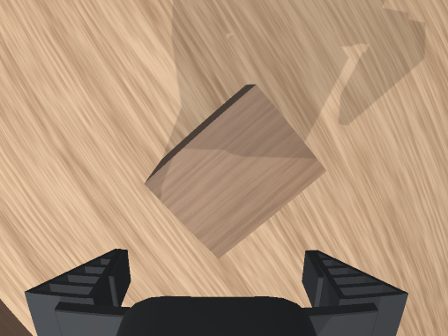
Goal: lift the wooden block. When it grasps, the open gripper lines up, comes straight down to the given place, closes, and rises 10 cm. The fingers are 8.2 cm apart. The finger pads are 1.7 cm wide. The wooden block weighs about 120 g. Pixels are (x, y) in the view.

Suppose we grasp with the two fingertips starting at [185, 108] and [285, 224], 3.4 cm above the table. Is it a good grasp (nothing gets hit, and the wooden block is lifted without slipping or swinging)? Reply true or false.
true
